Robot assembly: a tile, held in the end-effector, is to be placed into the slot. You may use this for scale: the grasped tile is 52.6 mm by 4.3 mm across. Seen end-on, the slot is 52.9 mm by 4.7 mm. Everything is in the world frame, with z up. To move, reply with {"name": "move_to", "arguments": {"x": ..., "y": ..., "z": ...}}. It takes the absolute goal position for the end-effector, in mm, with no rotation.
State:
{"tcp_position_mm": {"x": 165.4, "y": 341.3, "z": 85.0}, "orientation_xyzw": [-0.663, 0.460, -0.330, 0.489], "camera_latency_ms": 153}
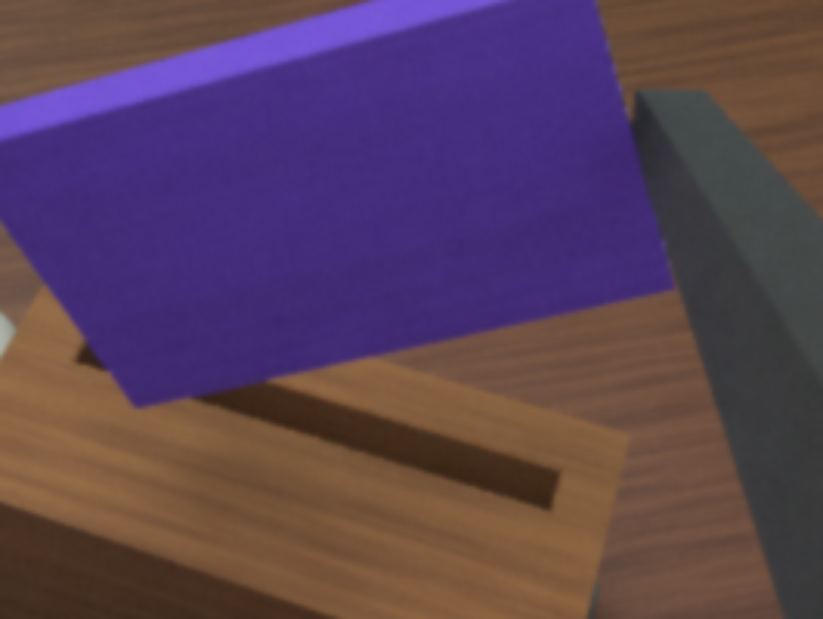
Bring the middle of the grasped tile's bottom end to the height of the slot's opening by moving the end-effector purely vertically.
{"name": "move_to", "arguments": {"x": 165.4, "y": 341.3, "z": 66.5}}
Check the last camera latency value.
153 ms
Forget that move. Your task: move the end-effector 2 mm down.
{"name": "move_to", "arguments": {"x": 165.4, "y": 341.3, "z": 83.0}}
